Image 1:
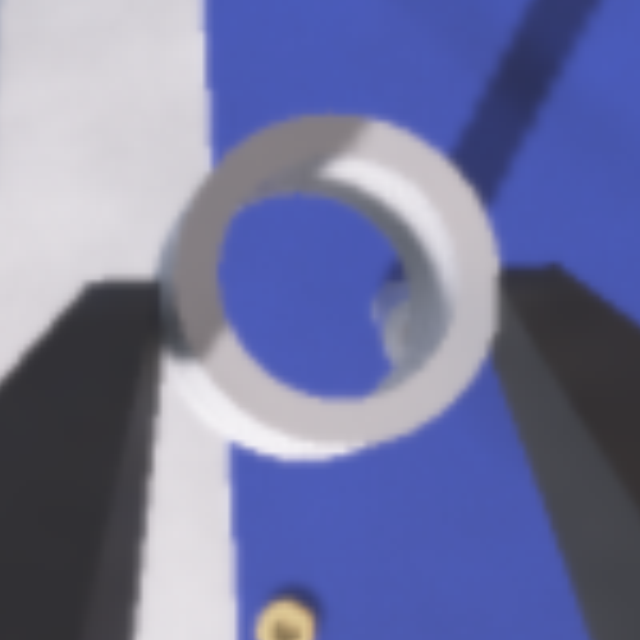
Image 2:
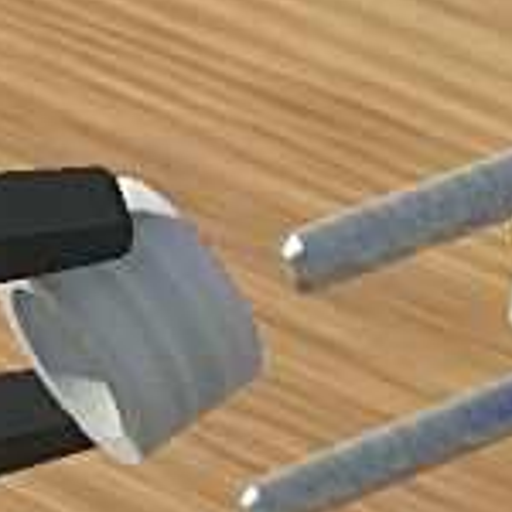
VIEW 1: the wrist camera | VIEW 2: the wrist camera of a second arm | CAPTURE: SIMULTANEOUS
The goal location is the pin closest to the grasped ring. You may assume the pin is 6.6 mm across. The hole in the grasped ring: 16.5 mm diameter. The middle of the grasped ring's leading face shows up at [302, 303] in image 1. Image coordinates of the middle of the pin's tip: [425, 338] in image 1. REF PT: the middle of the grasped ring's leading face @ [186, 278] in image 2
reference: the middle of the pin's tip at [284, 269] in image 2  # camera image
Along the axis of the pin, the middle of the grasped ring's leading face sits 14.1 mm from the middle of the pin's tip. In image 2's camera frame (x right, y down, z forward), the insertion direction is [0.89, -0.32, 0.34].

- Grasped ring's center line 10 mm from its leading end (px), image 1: [327, 284]
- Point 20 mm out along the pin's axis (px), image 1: [436, 351]
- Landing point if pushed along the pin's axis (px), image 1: [305, 297]
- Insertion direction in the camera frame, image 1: [0.04, 0.12, 0.99]
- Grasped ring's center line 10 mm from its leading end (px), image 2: [101, 338]

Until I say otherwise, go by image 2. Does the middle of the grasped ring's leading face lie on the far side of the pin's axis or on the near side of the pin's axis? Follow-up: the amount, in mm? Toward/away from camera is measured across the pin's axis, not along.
9.8 mm to the near side
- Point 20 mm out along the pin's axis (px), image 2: [105, 337]

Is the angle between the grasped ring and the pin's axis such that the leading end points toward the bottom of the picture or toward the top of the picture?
Up
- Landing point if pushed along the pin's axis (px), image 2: [316, 229]

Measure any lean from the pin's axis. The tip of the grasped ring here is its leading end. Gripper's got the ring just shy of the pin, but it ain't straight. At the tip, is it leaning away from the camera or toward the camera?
Toward

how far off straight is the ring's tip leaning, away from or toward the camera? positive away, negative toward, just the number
-4.7°

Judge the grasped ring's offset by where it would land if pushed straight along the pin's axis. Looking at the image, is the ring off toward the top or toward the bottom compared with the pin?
It's off toward the top of the image.

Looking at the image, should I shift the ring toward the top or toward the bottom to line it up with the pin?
Shift it toward the bottom of the image.
